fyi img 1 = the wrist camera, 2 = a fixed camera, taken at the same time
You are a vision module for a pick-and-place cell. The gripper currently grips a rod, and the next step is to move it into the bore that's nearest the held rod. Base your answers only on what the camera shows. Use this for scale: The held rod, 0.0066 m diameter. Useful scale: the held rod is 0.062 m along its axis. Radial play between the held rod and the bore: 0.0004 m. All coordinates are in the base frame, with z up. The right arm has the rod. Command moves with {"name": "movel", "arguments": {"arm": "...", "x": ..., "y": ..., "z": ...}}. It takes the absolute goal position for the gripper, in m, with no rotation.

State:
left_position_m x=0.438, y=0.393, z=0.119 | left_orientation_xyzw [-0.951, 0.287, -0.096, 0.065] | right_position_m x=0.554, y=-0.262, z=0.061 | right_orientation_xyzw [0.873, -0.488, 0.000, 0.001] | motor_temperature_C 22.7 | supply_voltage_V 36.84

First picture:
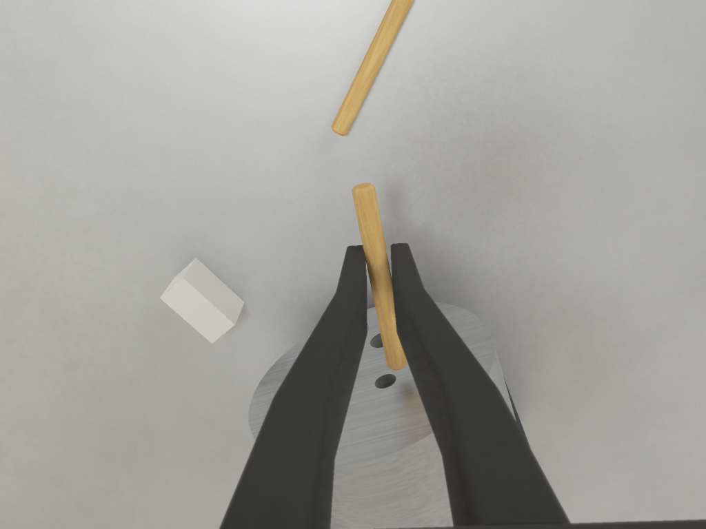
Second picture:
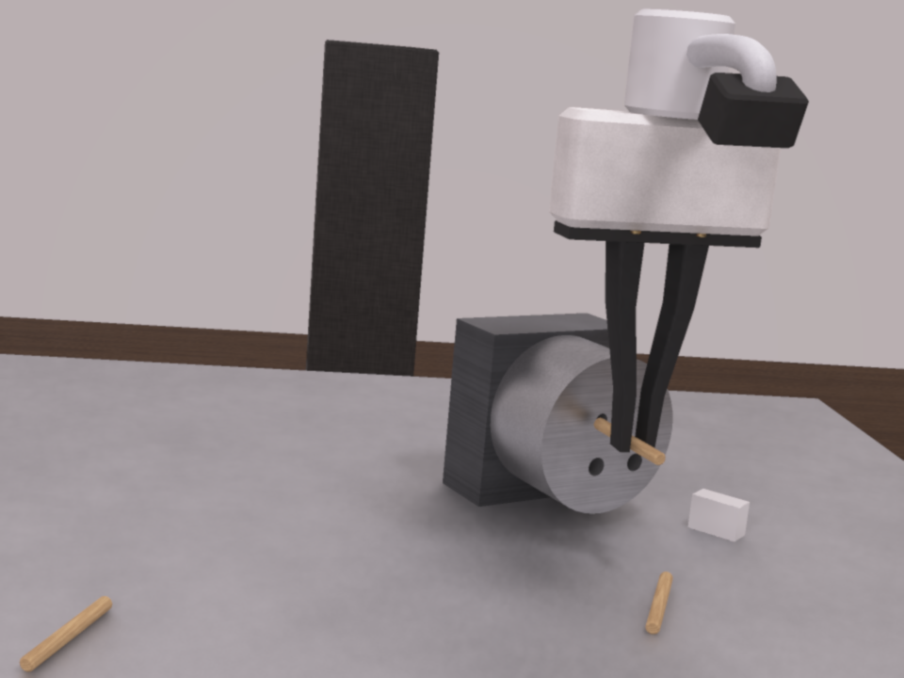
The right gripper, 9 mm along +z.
{"name": "movel", "arguments": {"arm": "right", "x": 0.554, "y": -0.262, "z": 0.070}}
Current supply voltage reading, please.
36.84 V
